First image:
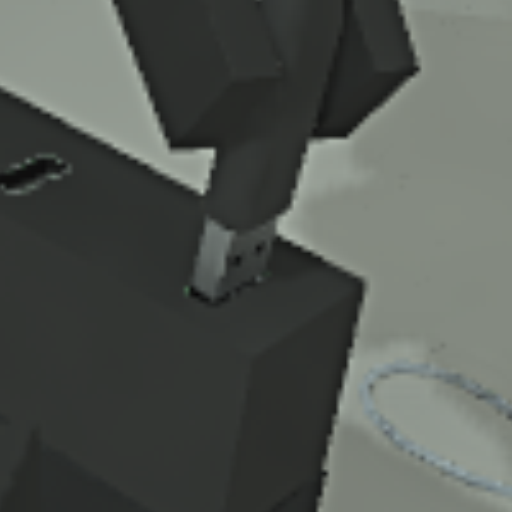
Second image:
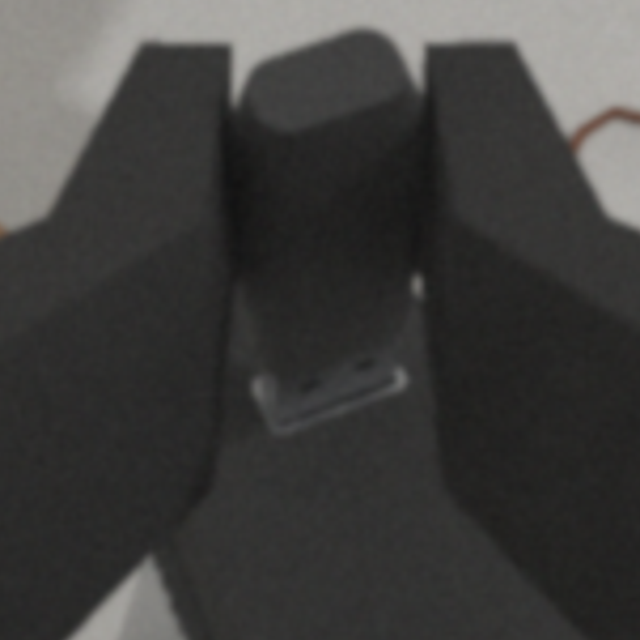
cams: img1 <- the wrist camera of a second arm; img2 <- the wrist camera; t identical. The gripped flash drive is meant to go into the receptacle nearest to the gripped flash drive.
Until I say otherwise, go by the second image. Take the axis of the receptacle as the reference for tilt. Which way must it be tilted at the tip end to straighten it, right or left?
left
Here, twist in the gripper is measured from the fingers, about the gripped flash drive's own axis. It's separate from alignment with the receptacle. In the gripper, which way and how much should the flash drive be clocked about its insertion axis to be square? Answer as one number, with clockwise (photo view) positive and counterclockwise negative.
23°
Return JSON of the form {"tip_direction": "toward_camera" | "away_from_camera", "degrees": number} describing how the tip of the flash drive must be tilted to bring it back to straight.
{"tip_direction": "away_from_camera", "degrees": 2}
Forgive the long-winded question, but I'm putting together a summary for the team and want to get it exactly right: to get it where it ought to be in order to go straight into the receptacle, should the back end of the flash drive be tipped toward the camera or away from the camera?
Toward
